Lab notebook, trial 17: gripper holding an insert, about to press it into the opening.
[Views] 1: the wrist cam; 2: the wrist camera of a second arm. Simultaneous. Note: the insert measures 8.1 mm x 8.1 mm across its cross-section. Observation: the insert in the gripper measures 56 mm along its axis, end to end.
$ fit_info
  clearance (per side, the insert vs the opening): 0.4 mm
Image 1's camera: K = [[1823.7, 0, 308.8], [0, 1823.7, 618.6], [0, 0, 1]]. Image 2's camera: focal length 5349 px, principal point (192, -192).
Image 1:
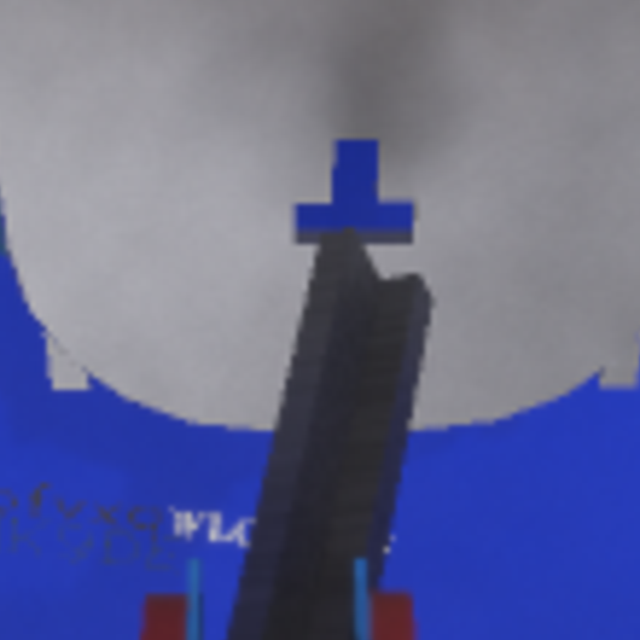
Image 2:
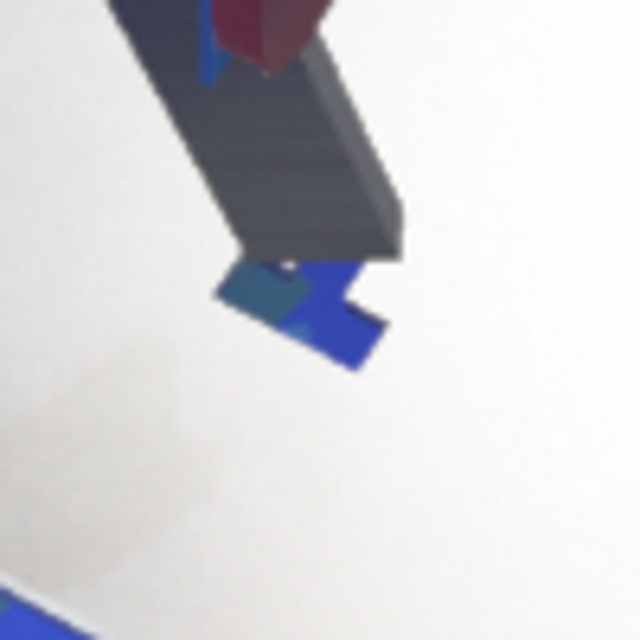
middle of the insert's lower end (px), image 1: (359, 269)
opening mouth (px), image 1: (355, 193)
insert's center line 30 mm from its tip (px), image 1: (282, 627)
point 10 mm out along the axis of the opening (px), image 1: (360, 278)
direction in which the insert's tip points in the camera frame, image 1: [0.17, -0.84, 0.52]
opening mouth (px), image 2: (326, 270)
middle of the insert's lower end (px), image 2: (331, 188)
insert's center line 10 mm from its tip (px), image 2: (288, 102)
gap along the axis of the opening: 9 mm
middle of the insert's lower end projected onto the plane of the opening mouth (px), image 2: (326, 271)
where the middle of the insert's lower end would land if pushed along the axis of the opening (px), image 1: (355, 193)
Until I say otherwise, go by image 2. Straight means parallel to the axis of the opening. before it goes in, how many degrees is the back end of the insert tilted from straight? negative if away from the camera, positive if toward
+3.4°
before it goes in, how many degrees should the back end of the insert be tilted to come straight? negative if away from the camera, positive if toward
-3.4°
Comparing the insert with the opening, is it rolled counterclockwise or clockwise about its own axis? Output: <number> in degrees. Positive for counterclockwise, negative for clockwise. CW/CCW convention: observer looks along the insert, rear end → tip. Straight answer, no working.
+23.9
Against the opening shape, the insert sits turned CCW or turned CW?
CCW
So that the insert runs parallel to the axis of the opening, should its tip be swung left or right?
left
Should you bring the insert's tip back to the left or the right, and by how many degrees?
The left, 14.0°
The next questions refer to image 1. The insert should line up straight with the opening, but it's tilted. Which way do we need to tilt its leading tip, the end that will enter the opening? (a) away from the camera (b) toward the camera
a
